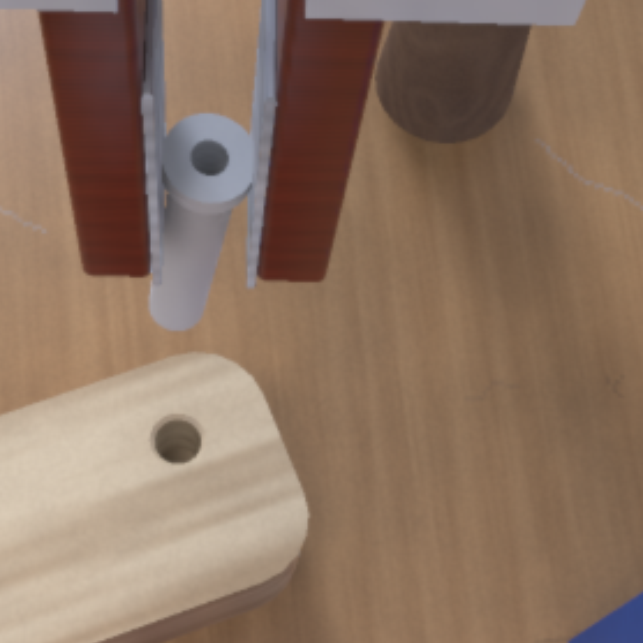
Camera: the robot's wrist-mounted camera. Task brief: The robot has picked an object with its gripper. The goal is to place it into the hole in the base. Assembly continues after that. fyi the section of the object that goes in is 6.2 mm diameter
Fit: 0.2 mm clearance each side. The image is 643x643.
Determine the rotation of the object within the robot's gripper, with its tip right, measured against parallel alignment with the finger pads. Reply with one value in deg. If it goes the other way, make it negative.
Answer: -6
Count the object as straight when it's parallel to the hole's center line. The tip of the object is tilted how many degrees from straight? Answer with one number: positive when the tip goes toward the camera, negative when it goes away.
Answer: -3°
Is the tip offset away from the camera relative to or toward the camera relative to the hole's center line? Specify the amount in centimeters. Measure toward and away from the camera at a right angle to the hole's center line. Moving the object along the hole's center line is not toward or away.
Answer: 0.2 cm away
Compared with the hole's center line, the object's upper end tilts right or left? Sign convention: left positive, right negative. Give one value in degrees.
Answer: -6
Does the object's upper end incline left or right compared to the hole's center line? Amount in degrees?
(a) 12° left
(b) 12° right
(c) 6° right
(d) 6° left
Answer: c
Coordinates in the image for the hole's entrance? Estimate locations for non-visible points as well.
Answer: x=177, y=440
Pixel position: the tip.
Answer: x=176, y=304
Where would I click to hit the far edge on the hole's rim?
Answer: x=177, y=418
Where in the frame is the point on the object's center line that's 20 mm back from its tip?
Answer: x=196, y=217
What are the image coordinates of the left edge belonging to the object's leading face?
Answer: x=148, y=304
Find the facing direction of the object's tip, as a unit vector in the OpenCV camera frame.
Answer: [-0.11, 0.16, 0.98]
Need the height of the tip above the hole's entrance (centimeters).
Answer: 3.7
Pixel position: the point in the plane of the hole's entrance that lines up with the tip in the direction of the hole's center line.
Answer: x=178, y=429
